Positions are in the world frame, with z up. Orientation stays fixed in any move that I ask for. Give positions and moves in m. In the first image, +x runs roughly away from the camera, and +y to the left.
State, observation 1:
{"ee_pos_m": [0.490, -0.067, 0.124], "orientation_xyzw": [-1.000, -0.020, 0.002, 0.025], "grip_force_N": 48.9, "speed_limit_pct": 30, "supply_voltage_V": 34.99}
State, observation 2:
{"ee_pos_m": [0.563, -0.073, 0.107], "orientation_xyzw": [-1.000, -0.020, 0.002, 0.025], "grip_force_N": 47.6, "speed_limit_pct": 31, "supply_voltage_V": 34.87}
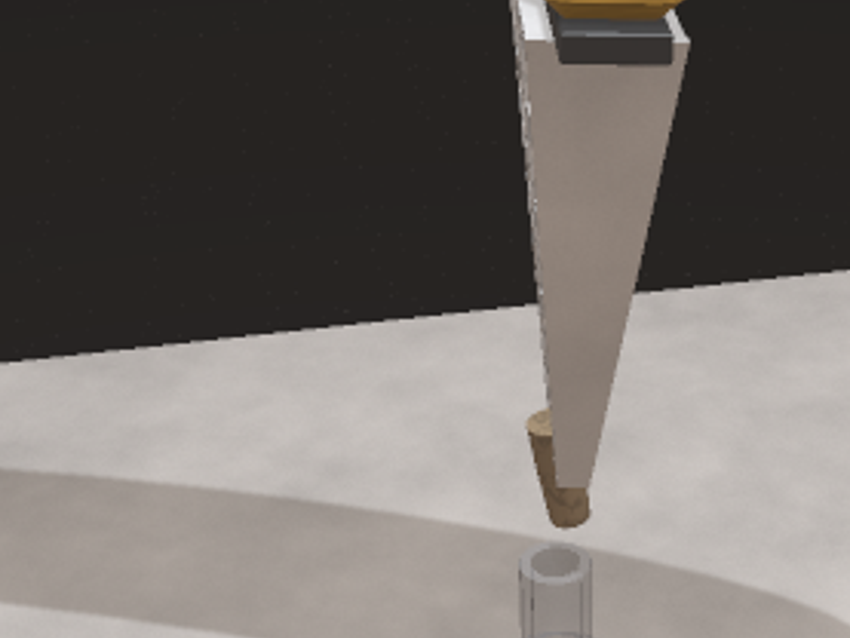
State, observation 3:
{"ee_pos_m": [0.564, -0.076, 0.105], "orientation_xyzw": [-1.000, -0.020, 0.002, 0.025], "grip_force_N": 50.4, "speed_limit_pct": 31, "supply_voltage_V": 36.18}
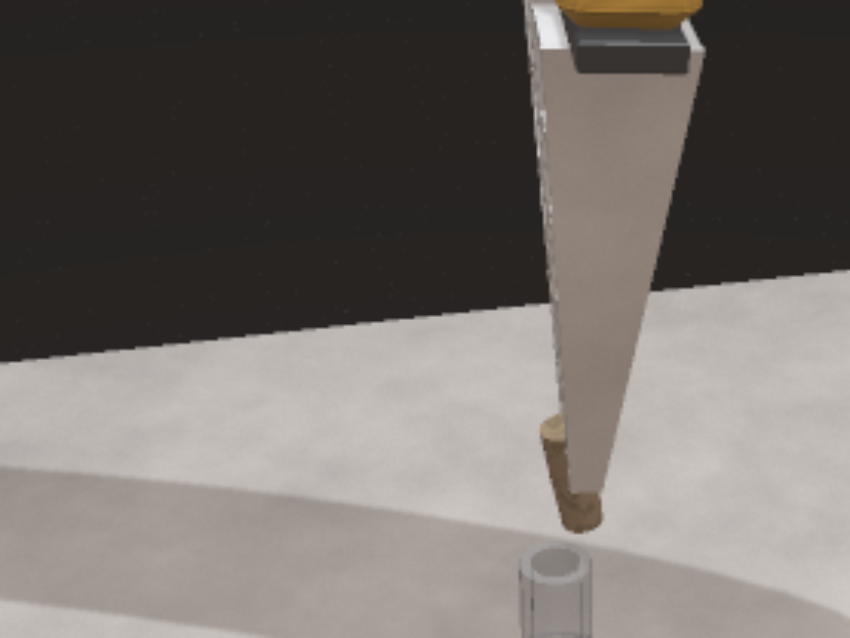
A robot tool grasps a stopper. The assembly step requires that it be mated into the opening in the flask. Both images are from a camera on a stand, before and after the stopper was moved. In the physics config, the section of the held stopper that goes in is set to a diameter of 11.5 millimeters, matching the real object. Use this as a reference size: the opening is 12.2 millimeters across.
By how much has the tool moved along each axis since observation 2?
[0.001, -0.003, -0.002]
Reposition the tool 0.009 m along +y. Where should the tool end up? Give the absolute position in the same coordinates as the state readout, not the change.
[0.564, -0.067, 0.105]
